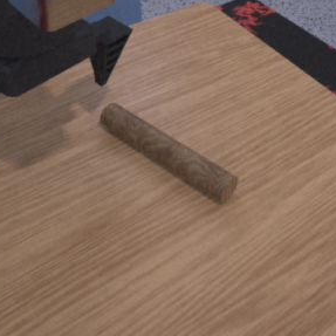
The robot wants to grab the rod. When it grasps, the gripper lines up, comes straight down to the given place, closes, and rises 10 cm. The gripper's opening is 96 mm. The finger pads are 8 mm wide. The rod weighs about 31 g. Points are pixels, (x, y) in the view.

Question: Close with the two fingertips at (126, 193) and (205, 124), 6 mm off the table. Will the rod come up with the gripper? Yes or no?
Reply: Yes
